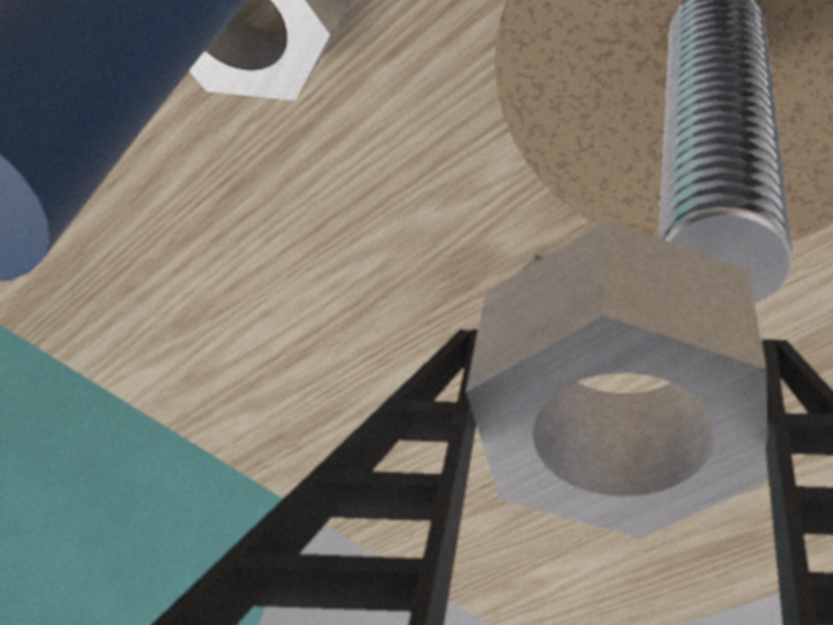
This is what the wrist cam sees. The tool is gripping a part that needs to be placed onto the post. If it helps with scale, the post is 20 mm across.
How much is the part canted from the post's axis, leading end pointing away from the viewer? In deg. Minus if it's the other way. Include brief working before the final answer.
If it were straight, the part would be seen about 46° from end-on
It's seen about 42° from end-on
Its back end leans 46 - 42 = 4° toward the viewer, so its leading end points away from the viewer
=> +4
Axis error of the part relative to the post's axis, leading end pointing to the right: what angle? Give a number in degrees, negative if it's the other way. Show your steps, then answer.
Leading end at (624,336)
10 mm back along its center line: (624,393)
If it were straight, that would be at (619,396)
The difference has a component of 5.1 px to the right
At about 8.42 px/mm, that's 5.1 / 8.42 = 0.6 mm
Its back end leans asin(0.6 / 10) = 3° that way, so its leading end points to the left
=> -3
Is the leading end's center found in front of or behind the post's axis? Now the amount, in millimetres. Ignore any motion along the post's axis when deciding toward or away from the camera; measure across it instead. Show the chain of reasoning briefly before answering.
Leading end at (624,336), post at (725,264)
Gap along the axis ≈ 19.4 mm
Pushed straight on, it lands at (632,239)
Its miss has a component of 22.8 px toward the viewer
Scale that way ≈ 5.29 px/mm
Offset = 22.8 / 5.29 = 4.3 mm
=> 4.3 mm in front
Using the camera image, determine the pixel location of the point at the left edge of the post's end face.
(662,263)
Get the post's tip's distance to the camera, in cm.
13.3 cm
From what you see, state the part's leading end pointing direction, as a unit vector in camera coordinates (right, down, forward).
[0.01, -0.61, 0.79]
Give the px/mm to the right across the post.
6.9
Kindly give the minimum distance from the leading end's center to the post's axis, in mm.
14.1
